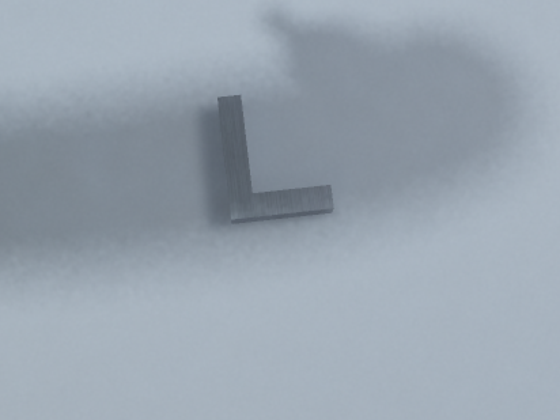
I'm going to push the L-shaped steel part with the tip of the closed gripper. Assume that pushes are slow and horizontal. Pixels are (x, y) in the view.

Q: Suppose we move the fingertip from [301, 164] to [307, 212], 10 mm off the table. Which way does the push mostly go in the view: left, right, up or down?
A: down

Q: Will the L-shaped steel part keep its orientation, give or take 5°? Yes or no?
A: No
